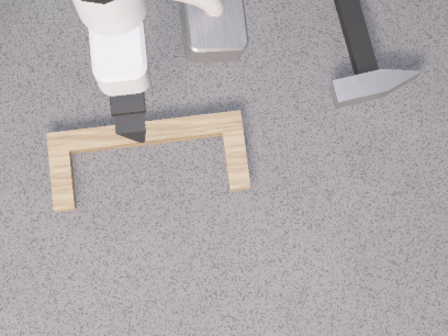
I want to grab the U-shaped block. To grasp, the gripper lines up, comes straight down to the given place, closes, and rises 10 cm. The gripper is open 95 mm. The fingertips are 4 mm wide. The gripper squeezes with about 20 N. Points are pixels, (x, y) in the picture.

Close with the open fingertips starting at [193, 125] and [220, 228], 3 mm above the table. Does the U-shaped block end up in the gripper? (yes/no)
no
